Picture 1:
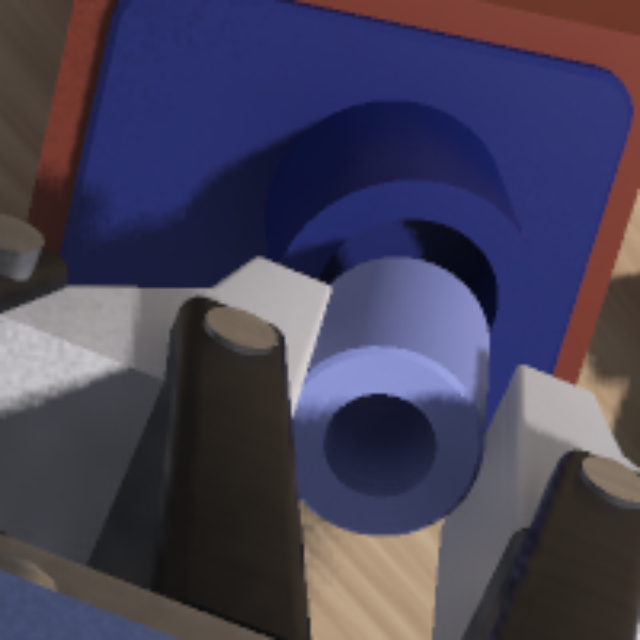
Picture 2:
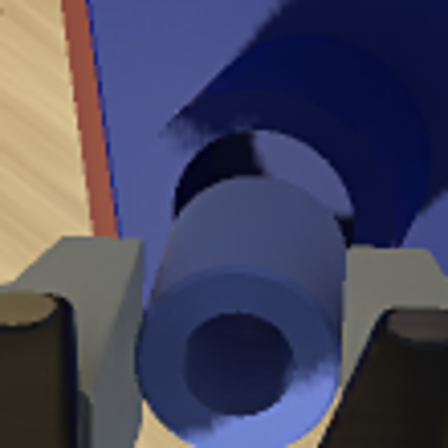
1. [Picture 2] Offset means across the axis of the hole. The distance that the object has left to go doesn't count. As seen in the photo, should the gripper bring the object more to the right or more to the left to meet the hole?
It should bring it more to the left.
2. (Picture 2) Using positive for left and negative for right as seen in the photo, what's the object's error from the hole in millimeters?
-2 mm
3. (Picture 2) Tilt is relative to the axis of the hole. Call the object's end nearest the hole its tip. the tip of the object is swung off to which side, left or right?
left
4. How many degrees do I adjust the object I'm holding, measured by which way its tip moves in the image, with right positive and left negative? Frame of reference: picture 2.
11.3°
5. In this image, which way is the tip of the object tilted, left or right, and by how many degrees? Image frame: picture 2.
Left, 11.3 degrees
